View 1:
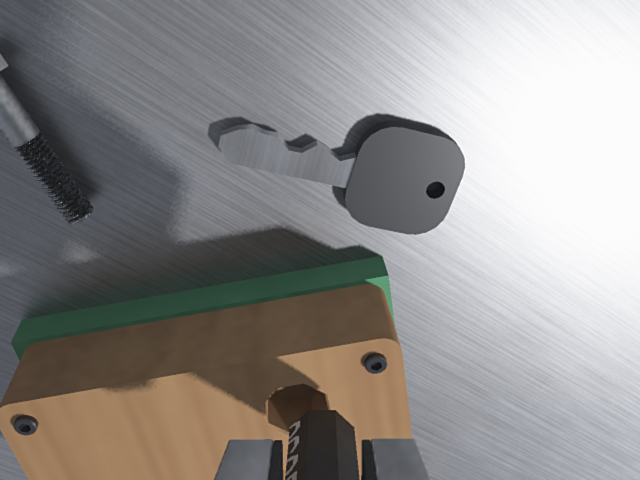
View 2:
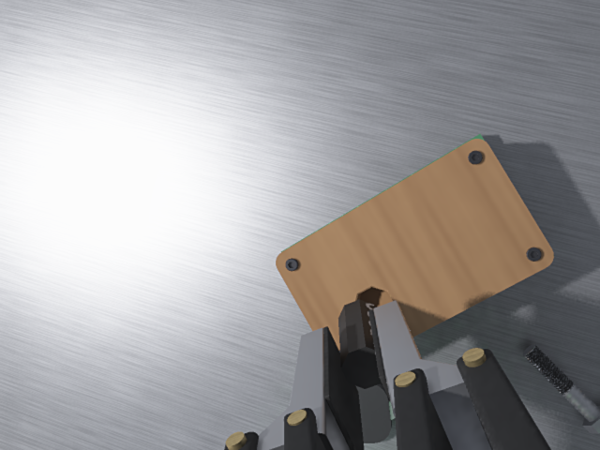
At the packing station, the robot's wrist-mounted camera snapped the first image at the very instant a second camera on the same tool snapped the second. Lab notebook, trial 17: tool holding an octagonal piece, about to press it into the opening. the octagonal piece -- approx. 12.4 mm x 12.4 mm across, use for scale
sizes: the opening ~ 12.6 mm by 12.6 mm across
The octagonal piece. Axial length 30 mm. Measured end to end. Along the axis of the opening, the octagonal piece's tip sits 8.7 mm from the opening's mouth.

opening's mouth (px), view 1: (296, 410)
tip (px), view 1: (322, 439)
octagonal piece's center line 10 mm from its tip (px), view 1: (322, 468)
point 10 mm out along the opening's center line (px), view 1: (299, 448)
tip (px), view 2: (359, 318)
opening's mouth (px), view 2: (374, 307)
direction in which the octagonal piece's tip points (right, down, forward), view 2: [0.03, -0.32, 0.95]
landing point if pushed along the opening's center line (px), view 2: (362, 313)
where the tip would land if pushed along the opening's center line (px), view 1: (318, 407)

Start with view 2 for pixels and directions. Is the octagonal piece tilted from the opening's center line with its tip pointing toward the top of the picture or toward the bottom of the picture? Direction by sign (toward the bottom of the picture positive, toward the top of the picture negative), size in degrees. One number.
-15

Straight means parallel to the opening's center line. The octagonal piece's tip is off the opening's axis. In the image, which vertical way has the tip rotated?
Up

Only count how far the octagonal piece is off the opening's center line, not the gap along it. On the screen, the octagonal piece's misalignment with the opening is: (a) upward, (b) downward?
(b) downward

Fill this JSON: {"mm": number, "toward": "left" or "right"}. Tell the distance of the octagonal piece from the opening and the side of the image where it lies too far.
{"mm": 4, "toward": "left"}

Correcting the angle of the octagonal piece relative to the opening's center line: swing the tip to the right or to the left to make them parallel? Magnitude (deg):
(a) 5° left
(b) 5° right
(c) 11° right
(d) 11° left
c

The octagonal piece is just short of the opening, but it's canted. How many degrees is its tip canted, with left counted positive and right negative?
+11°
